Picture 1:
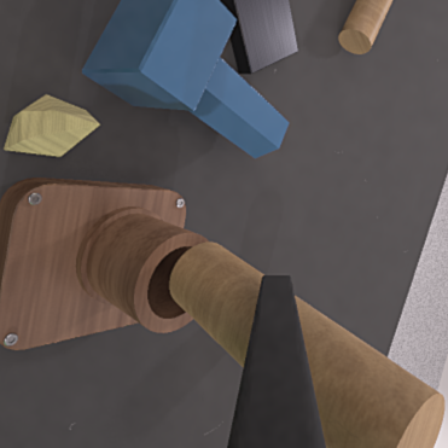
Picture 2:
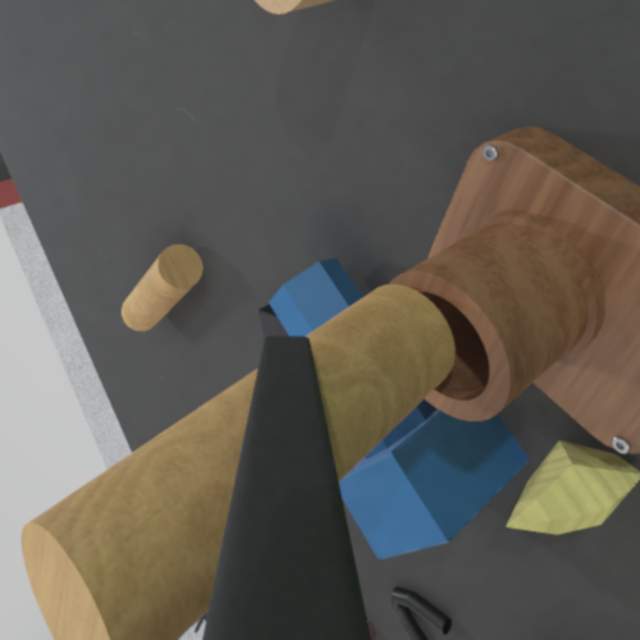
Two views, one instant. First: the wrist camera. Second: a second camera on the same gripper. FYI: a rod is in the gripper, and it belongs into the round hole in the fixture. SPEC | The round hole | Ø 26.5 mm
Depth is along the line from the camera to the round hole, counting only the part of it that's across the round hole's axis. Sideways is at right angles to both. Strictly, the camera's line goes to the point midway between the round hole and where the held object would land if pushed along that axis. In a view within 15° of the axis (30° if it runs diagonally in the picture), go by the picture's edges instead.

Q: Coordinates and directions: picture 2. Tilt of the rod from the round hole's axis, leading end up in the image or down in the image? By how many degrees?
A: Up, 3.7°

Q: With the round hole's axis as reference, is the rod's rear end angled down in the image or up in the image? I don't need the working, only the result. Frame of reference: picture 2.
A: Down

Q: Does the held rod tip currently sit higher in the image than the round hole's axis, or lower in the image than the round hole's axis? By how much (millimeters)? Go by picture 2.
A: Higher, 6.1 mm

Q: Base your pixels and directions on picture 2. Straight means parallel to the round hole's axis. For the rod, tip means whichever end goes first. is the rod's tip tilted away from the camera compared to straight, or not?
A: yes

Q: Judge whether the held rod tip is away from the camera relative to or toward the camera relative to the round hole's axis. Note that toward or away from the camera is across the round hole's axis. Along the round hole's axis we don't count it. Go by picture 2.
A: Away
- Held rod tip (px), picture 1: x=200, y=274
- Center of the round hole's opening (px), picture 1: x=179, y=282
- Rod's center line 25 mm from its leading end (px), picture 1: x=241, y=306
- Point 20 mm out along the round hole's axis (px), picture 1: x=216, y=301
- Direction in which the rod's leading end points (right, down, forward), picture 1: [-0.67, -0.23, 0.71]
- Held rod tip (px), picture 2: x=406, y=334
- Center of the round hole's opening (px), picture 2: x=439, y=345
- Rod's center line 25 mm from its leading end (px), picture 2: x=342, y=386
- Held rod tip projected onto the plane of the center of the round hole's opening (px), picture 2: x=412, y=330
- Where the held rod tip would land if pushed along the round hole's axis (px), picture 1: x=196, y=272
